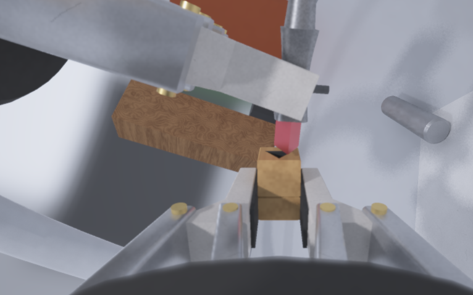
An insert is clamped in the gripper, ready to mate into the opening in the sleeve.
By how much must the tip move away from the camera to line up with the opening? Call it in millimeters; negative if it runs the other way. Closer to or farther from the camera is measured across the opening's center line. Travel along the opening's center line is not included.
1
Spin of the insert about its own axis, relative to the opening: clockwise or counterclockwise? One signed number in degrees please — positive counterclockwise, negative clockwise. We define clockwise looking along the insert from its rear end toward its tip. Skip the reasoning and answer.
3.1
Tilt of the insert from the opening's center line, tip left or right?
Left
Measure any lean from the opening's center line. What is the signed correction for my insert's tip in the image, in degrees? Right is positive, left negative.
4.9°
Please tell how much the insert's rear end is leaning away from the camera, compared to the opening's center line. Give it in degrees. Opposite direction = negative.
-7.0
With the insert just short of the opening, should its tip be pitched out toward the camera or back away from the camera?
Out toward the camera
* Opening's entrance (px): [279, 153]
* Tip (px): [286, 148]
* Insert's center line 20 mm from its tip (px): [292, 95]
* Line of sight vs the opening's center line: 72.5°
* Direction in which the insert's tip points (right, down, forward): [-0.08, 0.90, 0.42]
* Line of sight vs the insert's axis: 66.5°
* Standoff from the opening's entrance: 2 mm
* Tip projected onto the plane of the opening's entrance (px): [286, 154]
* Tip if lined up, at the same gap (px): [279, 148]
